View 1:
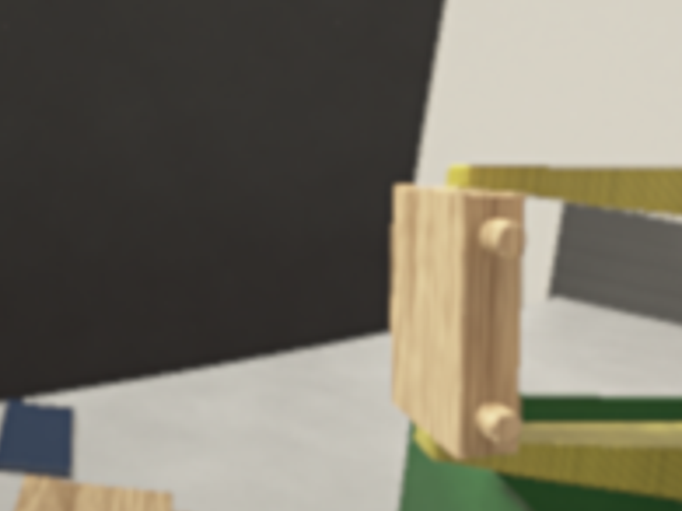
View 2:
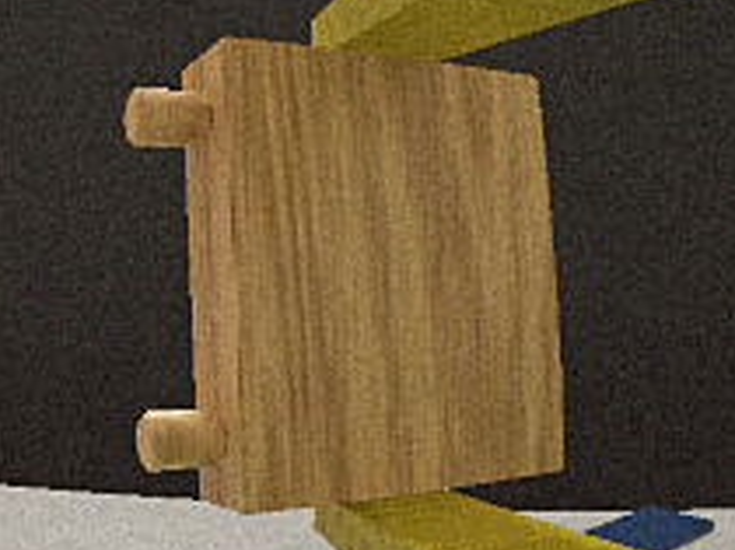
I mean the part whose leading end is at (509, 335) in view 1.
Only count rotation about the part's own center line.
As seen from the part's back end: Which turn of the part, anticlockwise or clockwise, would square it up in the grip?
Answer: anticlockwise

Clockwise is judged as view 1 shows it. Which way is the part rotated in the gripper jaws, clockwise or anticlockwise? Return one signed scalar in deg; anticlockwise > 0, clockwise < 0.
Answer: 6

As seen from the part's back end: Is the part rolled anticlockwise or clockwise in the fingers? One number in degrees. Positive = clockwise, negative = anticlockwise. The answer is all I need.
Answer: 6
